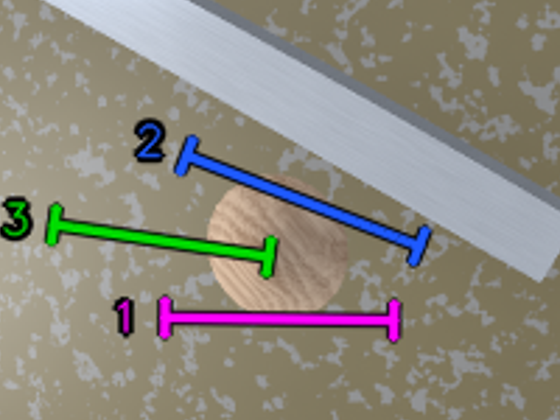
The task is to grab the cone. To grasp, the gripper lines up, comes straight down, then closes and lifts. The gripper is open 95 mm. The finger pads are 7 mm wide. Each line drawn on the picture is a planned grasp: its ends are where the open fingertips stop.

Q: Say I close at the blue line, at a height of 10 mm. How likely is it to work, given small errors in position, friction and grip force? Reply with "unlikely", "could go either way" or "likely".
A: unlikely
